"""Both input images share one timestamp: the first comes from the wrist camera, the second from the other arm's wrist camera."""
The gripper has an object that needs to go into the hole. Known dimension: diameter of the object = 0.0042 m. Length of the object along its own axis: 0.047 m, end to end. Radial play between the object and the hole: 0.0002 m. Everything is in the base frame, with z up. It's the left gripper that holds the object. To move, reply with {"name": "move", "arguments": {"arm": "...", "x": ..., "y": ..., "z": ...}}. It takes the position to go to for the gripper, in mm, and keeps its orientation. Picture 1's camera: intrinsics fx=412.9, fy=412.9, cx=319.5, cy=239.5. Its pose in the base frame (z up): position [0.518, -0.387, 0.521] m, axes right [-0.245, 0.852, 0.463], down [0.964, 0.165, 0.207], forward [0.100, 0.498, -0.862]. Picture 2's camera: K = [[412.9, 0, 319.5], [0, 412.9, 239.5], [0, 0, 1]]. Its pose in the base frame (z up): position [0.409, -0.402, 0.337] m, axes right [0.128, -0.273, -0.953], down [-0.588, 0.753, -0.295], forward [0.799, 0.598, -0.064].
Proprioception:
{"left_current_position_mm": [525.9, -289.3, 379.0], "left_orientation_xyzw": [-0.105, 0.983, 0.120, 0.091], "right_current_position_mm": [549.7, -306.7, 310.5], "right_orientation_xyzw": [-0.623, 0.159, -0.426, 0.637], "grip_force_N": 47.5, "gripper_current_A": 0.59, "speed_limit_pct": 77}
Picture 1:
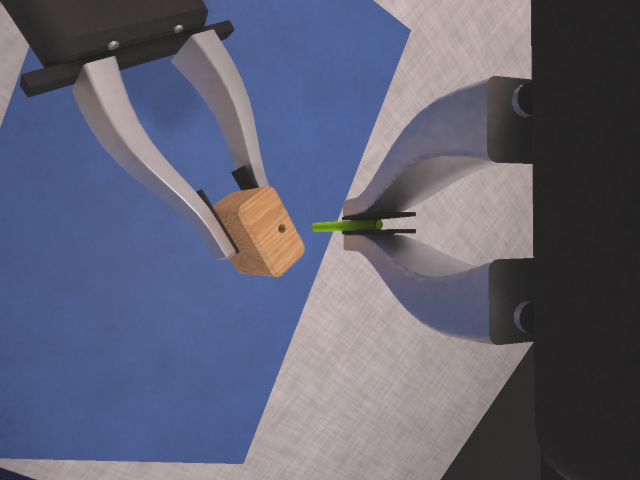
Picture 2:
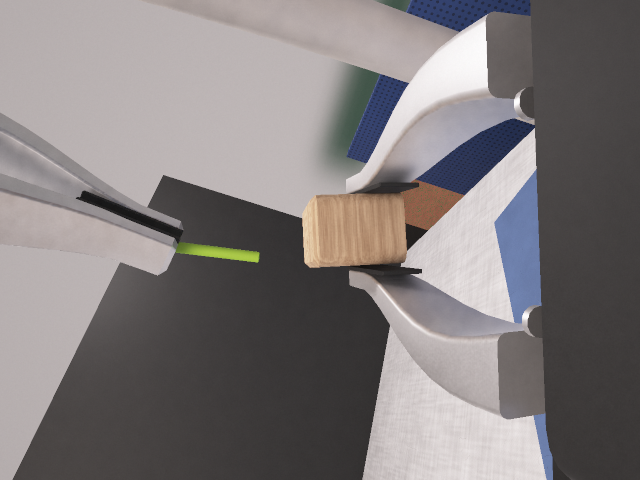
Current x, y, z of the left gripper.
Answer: [525.9, -289.3, 379.0]
